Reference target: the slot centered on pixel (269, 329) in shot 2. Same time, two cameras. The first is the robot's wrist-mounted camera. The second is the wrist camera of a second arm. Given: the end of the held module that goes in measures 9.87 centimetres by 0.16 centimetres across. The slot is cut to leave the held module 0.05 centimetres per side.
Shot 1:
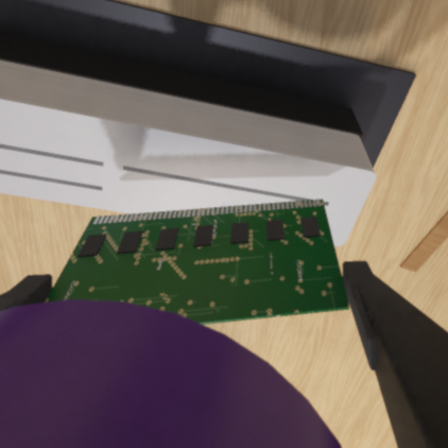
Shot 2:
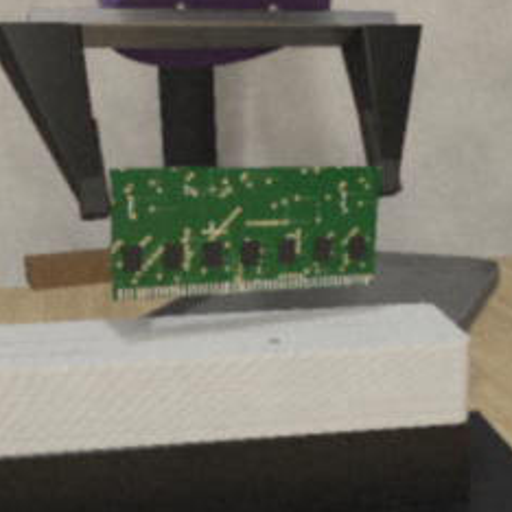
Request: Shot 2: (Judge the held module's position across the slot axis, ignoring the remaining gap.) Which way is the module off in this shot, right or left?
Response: It's off to the left.
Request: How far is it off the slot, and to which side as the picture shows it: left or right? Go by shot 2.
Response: 6.8 mm to the left
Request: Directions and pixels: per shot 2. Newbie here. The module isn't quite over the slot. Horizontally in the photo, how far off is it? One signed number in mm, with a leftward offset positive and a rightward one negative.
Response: +6.8 mm
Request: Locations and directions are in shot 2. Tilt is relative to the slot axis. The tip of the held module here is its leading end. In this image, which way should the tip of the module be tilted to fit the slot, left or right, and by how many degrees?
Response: Right, 3 degrees
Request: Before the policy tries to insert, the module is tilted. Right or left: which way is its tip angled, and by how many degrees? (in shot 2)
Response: Left, 3 degrees
